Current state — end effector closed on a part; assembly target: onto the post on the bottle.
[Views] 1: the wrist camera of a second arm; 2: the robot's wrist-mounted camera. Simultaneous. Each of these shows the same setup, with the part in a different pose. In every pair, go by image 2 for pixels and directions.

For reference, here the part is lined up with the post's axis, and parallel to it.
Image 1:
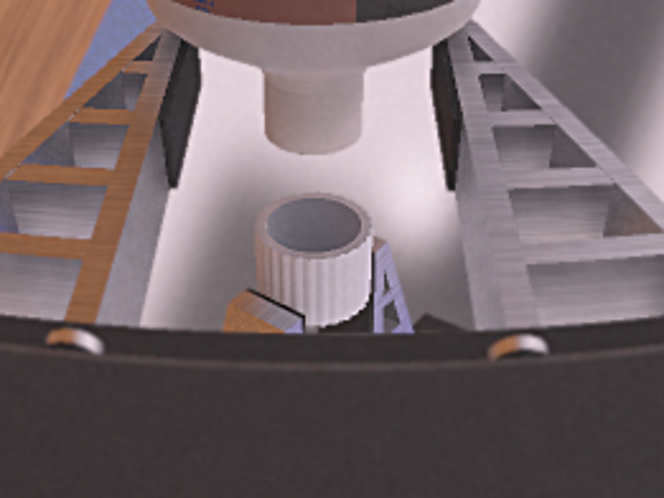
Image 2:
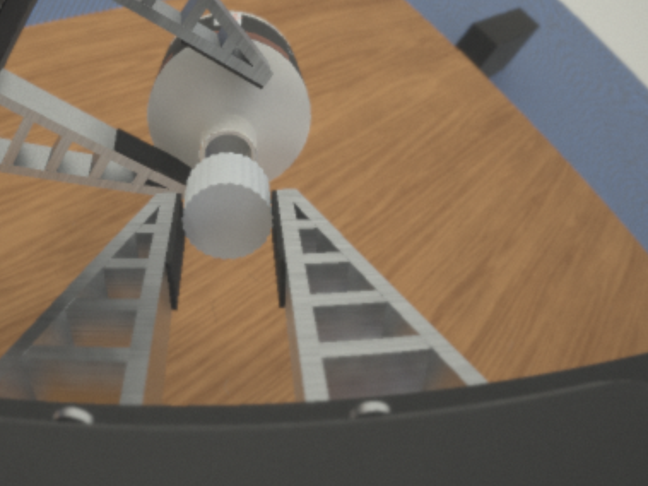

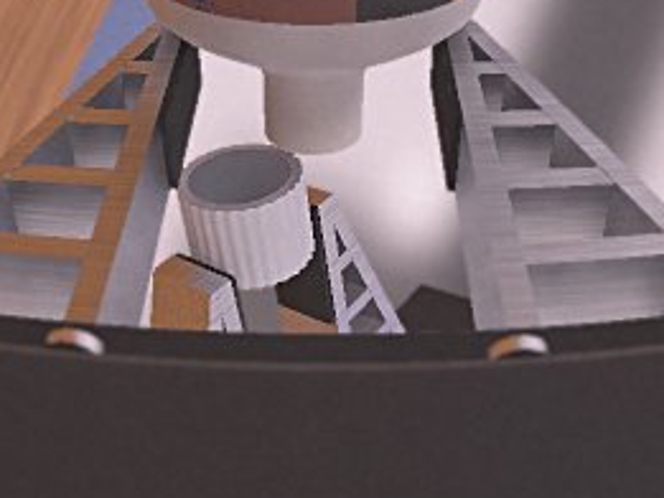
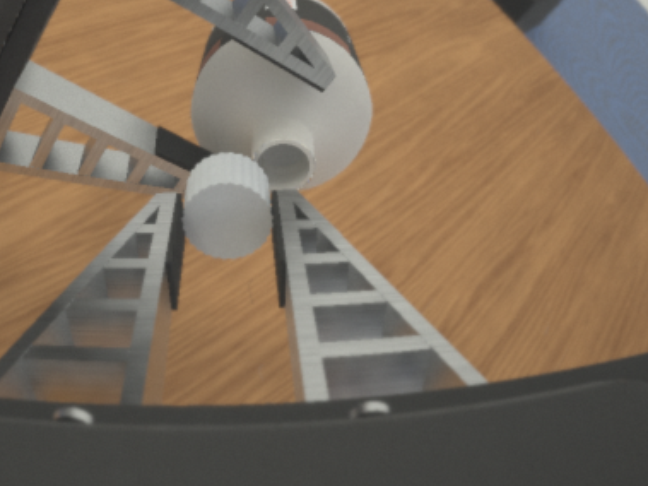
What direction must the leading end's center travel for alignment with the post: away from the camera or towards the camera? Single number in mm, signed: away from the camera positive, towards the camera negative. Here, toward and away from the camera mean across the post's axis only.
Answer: -4.8
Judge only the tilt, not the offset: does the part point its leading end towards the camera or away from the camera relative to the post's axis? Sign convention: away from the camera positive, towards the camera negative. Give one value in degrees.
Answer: +6
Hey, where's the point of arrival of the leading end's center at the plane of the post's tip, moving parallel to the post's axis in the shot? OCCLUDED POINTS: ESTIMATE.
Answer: [228, 181]

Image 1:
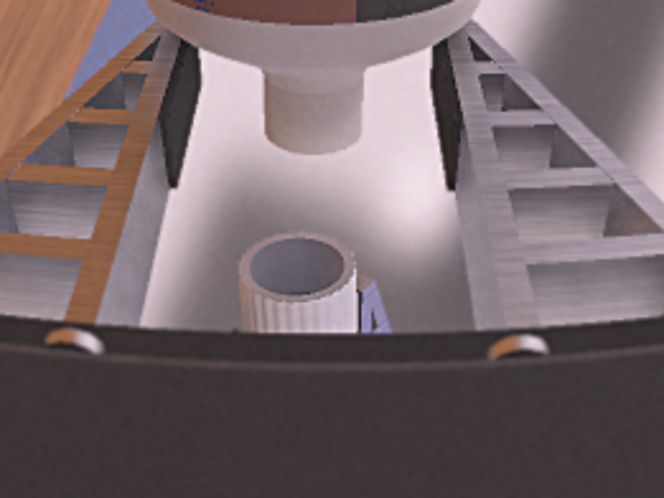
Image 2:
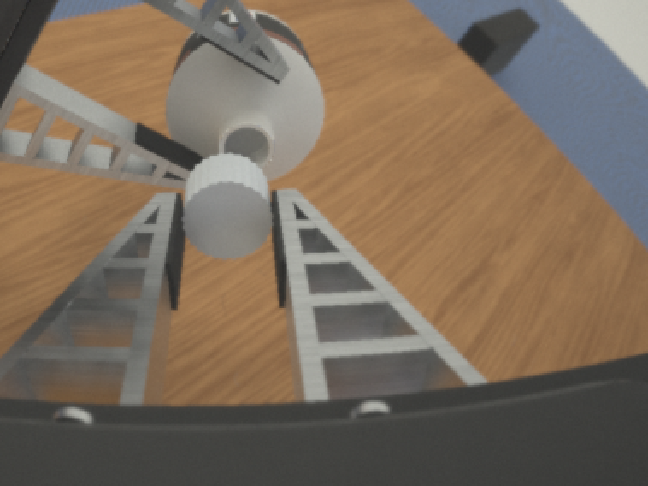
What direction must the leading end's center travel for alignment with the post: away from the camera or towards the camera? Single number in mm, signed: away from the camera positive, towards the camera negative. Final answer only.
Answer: +0.2
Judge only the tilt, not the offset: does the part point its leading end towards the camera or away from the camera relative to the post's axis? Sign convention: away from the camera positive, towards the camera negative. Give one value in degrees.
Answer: +2
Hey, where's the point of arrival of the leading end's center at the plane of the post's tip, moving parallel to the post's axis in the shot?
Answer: [227, 148]
